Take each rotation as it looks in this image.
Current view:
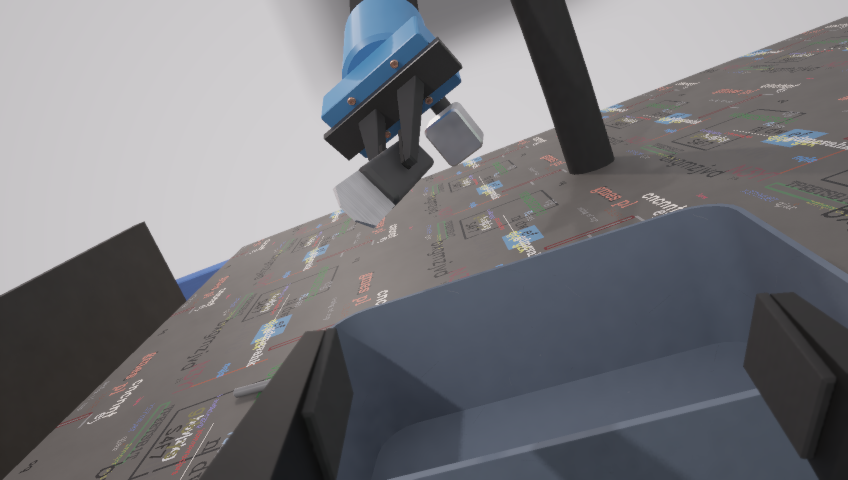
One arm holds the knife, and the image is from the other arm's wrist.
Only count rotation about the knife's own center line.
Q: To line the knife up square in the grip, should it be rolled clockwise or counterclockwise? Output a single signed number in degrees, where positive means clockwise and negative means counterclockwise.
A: +8

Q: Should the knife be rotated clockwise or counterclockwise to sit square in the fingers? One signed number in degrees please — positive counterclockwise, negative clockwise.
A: -8
